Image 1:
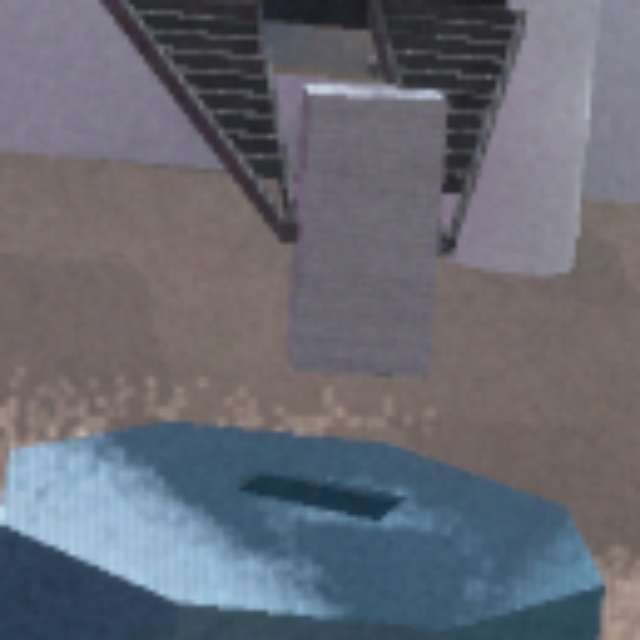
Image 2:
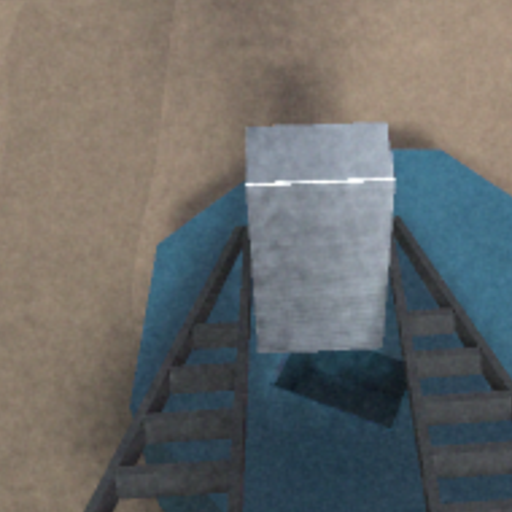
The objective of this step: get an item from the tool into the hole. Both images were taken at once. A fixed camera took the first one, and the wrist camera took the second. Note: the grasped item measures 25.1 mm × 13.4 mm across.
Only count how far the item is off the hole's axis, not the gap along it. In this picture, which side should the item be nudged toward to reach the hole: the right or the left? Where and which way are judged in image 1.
It should be nudged toward the left.

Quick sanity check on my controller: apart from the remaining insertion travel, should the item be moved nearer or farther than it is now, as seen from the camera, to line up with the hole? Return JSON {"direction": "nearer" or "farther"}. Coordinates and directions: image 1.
{"direction": "nearer"}

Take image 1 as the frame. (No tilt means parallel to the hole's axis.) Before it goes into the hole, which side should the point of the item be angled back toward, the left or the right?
It should be angled back toward the left.

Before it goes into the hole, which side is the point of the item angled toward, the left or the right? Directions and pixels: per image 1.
It's angled toward the right.
